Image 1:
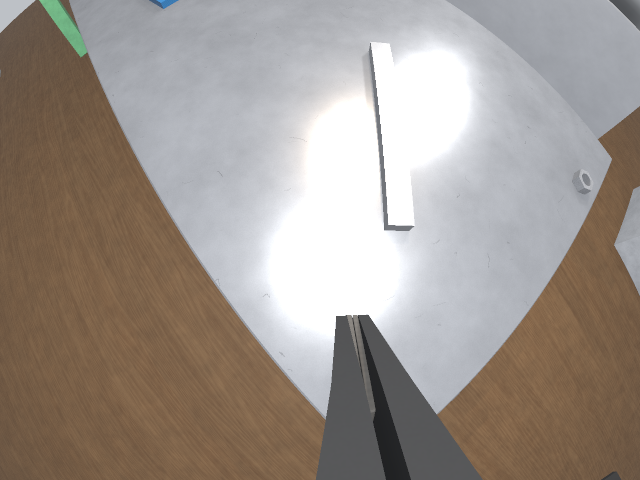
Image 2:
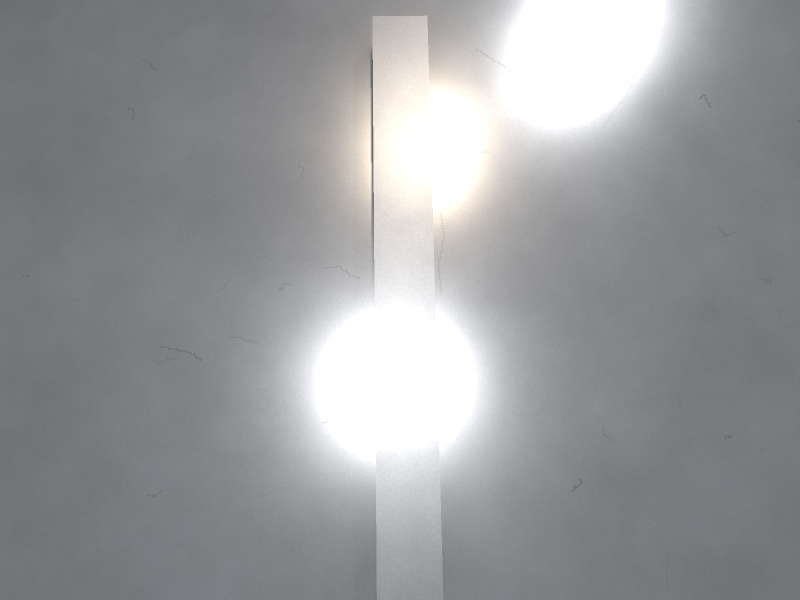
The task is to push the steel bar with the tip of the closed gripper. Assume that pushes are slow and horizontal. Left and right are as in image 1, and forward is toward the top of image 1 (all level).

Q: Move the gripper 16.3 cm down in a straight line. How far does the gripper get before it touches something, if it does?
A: About 14.8 cm
